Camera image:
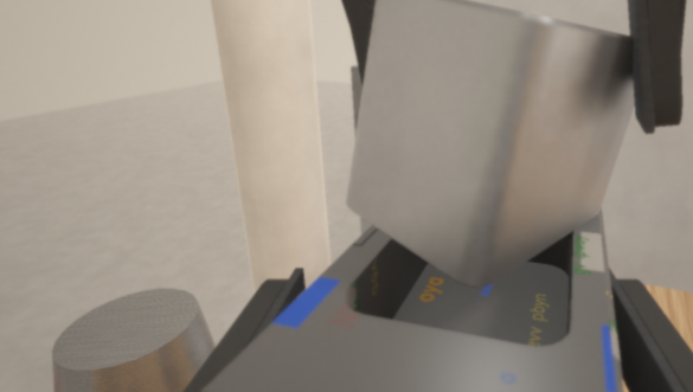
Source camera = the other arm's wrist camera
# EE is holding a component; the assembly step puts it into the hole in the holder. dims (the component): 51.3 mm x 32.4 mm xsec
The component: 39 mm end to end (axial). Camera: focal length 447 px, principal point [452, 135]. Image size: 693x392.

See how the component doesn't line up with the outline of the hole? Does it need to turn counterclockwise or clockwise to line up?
counterclockwise

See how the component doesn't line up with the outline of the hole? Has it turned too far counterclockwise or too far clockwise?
clockwise

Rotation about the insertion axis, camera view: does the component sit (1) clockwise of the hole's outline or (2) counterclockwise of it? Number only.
1

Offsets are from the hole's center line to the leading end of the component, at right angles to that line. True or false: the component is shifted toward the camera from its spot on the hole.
False

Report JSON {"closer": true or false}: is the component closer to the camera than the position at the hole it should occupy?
{"closer": false}

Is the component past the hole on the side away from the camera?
Yes

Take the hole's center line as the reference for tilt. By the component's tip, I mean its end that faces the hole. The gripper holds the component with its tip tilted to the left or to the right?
The tip is tilted to the left.

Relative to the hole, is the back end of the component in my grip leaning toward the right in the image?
Yes

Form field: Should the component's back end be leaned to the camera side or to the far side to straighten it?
The back end should be leaned 2° to the far side.

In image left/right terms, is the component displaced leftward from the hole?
No

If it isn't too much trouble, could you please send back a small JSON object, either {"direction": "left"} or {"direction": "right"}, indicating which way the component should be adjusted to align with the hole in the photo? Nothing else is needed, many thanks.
{"direction": "left"}

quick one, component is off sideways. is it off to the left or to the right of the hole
to the right

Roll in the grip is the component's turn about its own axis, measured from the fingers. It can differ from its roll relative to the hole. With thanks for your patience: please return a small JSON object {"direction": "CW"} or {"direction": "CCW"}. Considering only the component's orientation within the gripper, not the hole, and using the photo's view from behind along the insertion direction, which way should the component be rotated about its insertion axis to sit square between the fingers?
{"direction": "CCW"}

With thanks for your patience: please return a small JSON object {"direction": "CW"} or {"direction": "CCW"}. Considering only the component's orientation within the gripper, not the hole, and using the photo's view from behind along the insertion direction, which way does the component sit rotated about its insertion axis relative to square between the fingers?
{"direction": "CW"}
